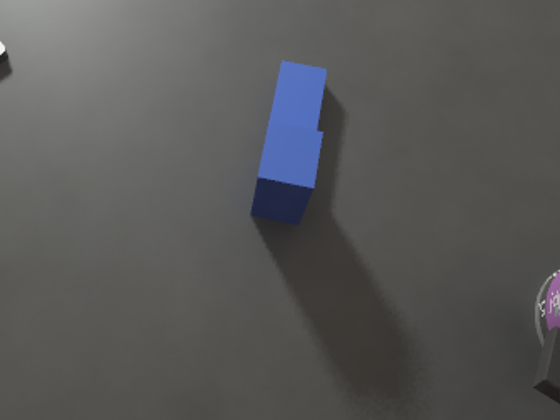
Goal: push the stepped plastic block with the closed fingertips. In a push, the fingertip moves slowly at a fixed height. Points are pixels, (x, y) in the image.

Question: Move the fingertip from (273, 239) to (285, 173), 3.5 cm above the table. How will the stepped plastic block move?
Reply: It slides along with almost no turn.

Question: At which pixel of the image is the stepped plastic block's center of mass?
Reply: (288, 153)

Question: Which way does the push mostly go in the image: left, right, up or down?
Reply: up
